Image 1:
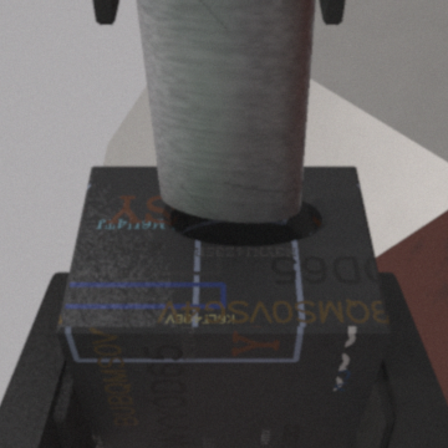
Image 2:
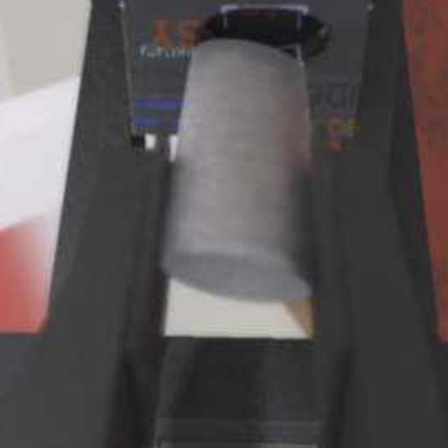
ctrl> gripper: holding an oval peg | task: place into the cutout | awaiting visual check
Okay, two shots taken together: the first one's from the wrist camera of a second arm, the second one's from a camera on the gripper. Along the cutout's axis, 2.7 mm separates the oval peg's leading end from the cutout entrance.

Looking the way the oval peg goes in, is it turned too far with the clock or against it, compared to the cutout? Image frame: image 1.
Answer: With it
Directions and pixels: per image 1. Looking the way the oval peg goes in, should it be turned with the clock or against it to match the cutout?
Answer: Against it
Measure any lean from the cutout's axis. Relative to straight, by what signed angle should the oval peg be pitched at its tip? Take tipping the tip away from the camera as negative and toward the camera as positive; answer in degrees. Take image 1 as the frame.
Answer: -4°
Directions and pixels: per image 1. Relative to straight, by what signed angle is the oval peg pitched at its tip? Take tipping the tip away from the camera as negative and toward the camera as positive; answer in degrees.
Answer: +4°
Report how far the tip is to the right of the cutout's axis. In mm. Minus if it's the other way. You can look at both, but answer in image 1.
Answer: -1.8
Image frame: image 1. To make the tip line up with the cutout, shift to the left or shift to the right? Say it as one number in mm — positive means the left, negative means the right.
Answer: -1.8
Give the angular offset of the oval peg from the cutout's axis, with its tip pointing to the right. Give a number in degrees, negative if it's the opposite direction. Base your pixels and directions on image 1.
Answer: +2
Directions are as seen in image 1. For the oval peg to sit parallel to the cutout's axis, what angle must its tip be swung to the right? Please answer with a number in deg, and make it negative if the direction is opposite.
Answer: -2
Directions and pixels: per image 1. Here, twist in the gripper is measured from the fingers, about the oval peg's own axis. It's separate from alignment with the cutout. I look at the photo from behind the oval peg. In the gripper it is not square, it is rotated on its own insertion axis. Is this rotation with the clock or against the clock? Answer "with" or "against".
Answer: with
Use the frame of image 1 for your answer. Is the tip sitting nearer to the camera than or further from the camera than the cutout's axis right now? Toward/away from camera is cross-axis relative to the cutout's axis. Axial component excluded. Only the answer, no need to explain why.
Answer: Nearer
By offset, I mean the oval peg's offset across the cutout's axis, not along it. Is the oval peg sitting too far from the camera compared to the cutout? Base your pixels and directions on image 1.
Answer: No
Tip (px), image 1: (229, 205)
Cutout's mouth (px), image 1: (246, 213)
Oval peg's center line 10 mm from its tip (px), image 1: (227, 120)
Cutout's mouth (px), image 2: (264, 40)
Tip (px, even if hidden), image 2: (249, 63)
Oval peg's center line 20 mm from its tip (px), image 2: (244, 151)
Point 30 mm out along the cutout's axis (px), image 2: (267, 195)
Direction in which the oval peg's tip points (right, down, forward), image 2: [0.06, -0.58, 0.81]
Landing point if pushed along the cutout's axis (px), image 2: (249, 52)
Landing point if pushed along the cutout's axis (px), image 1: (229, 224)
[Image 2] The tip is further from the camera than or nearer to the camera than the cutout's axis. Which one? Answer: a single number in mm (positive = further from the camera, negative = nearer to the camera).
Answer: +1.7
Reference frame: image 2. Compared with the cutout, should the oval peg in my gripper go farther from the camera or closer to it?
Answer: It should go closer to the camera.
